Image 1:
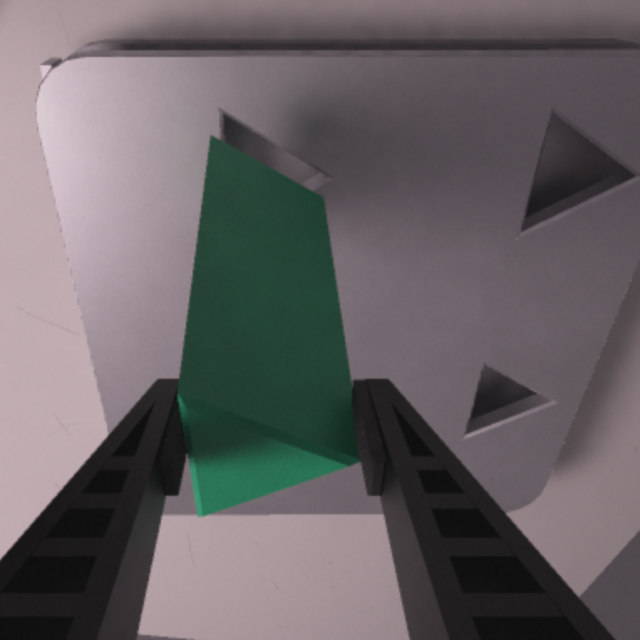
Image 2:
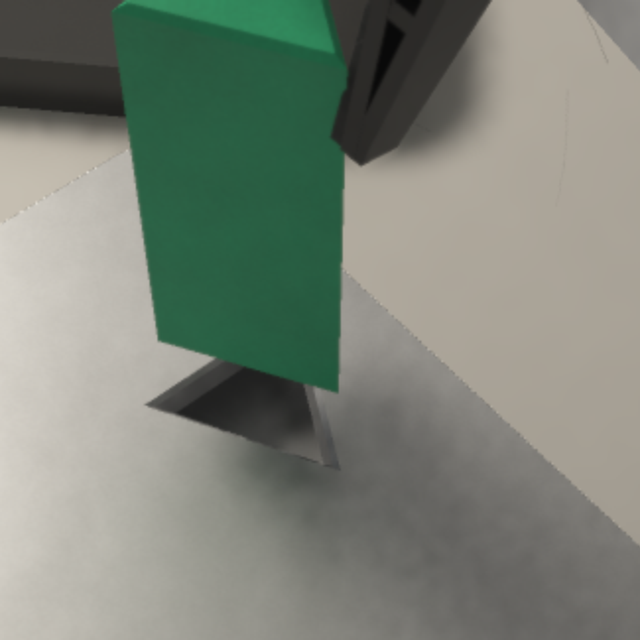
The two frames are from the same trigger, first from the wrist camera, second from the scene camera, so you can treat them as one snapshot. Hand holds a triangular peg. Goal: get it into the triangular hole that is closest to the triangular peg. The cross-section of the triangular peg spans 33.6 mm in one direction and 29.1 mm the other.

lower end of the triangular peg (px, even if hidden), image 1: [251, 195]
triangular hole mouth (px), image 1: [260, 178]
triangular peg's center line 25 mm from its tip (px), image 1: [250, 247]
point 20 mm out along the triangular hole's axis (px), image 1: [259, 203]
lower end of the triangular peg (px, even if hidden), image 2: [265, 325]
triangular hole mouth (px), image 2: [261, 391]
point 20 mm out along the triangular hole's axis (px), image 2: [269, 327]
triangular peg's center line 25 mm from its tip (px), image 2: [262, 248]
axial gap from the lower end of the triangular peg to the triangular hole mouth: 1.7 cm
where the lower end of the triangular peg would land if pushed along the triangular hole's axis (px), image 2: [258, 380]
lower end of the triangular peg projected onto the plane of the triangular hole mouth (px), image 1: [252, 174]

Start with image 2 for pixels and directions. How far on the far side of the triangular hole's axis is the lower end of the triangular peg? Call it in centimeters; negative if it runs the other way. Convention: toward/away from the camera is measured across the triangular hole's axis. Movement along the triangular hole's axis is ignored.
+0.2

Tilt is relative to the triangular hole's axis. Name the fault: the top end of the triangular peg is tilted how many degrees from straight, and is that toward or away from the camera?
6 degrees toward the camera

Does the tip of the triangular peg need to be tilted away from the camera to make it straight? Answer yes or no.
no

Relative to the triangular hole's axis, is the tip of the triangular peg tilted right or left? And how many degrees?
5 degrees right

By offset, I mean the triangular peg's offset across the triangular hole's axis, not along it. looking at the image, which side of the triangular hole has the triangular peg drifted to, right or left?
left

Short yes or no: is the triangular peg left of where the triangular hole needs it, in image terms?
Yes
